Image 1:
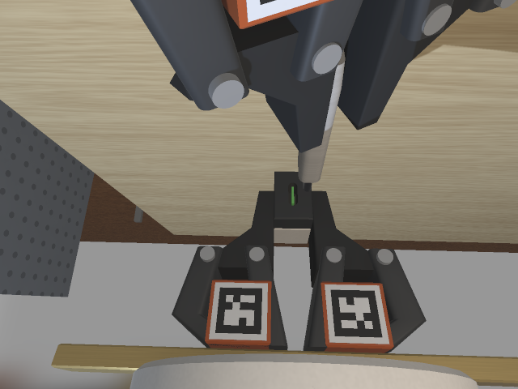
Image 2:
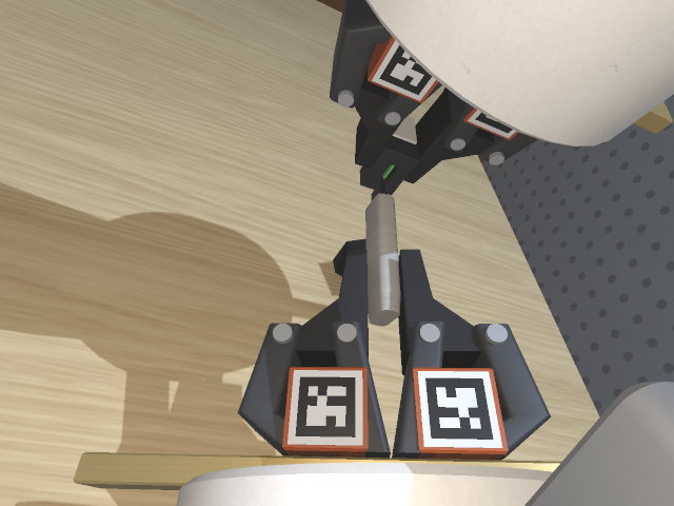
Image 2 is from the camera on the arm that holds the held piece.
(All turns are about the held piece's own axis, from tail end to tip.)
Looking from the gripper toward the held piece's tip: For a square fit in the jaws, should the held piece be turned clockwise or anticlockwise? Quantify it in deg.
26° anticlockwise
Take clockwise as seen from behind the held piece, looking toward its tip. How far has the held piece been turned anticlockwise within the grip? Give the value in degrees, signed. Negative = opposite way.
-26
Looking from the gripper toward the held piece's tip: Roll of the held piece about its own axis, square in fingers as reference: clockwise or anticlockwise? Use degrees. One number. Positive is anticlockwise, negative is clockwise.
-26
